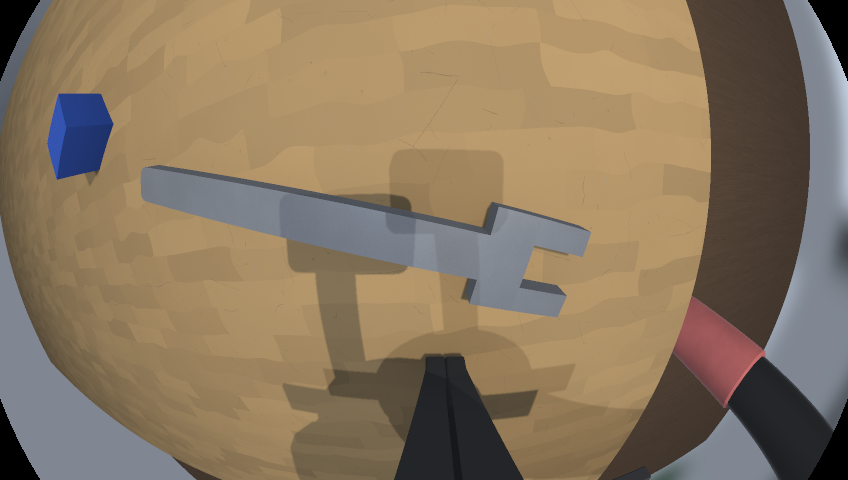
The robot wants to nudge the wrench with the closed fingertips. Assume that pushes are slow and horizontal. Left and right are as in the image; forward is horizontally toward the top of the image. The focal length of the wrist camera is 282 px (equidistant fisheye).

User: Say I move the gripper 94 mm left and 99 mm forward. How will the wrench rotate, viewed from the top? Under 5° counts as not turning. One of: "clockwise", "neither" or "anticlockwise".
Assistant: clockwise

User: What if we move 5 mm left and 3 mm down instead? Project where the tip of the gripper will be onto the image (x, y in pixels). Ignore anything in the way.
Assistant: (433, 363)

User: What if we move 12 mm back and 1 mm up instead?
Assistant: (443, 384)
